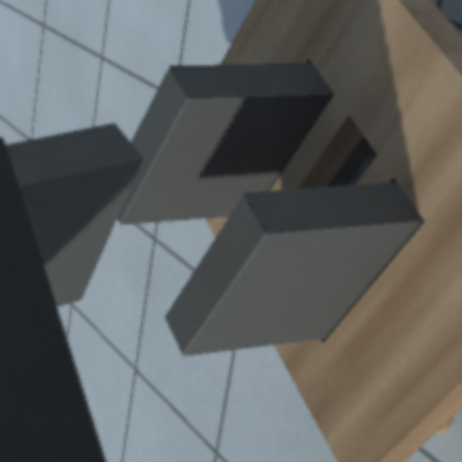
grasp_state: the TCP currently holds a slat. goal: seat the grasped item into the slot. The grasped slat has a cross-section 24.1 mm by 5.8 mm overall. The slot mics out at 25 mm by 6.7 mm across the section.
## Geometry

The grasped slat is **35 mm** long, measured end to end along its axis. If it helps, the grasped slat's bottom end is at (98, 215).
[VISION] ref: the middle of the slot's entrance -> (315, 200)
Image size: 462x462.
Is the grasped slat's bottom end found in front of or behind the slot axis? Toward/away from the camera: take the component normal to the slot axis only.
in front

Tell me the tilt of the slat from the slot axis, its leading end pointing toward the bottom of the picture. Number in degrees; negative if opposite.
-8

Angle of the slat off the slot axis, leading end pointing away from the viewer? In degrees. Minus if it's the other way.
6

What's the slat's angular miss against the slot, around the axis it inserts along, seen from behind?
4 degrees counterclockwise

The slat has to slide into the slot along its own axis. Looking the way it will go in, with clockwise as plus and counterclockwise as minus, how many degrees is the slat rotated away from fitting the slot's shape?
-4°
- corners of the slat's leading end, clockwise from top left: (116, 122), (145, 157), (82, 299), (58, 264)
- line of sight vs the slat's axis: 56°
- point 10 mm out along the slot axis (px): (250, 205)

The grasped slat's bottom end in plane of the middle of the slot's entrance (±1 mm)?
no
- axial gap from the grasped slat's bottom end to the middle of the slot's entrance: 34 mm
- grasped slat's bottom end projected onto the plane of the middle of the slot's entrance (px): (334, 197)
